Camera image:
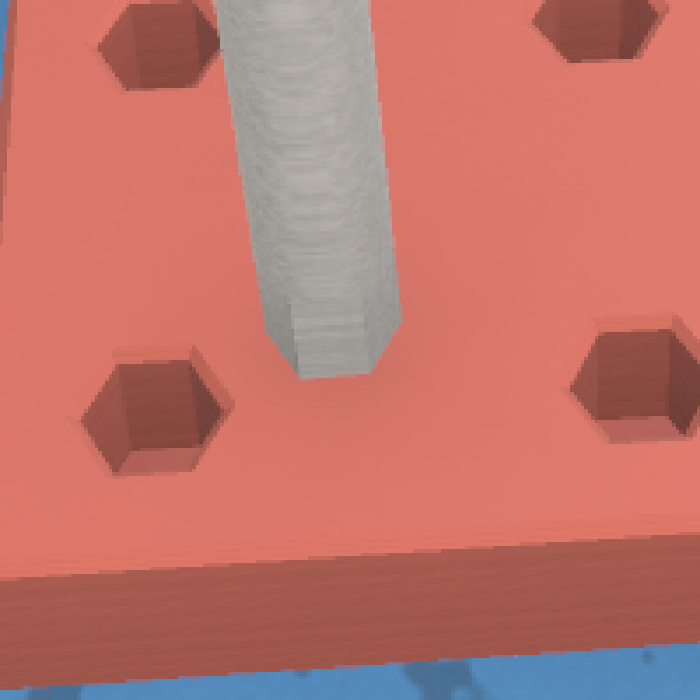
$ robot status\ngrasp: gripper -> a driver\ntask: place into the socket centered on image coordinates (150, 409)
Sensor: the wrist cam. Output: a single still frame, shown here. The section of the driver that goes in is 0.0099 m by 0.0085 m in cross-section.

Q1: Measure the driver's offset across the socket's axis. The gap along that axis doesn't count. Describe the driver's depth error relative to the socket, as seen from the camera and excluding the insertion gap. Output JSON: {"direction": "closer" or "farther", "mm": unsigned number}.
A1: {"direction": "farther", "mm": 4}
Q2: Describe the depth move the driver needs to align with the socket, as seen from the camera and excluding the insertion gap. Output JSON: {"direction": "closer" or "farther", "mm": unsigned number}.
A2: {"direction": "closer", "mm": 4}
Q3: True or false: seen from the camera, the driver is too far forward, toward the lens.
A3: False
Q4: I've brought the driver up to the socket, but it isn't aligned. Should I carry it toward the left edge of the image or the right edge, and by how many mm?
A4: The left edge, 14 mm
